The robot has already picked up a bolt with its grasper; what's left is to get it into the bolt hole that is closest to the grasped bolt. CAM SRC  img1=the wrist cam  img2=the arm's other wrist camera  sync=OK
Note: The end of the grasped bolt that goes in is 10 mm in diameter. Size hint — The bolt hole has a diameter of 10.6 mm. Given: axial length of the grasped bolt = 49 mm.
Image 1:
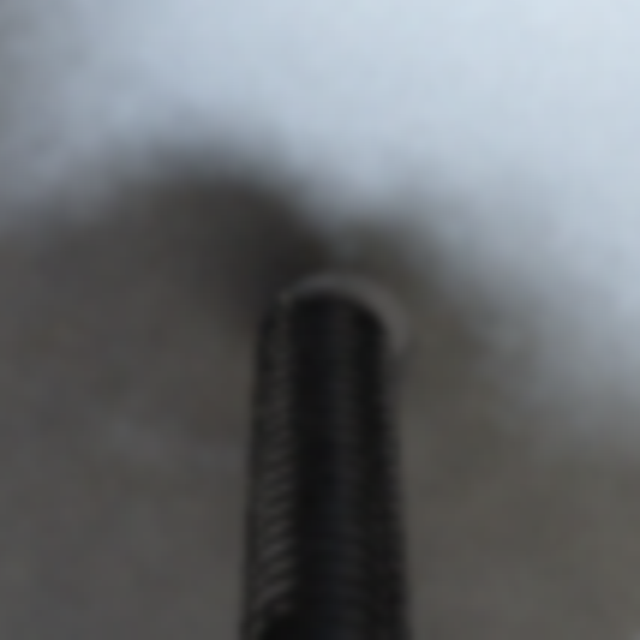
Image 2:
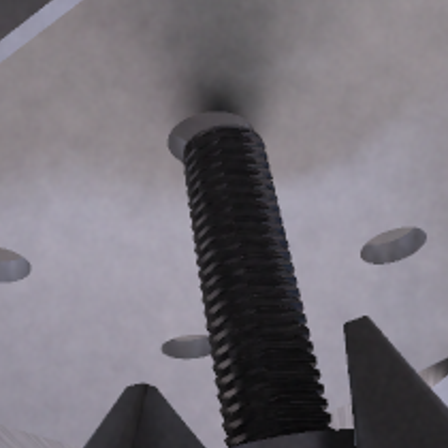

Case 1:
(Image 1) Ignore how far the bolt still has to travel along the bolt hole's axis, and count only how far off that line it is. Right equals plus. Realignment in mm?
1 mm
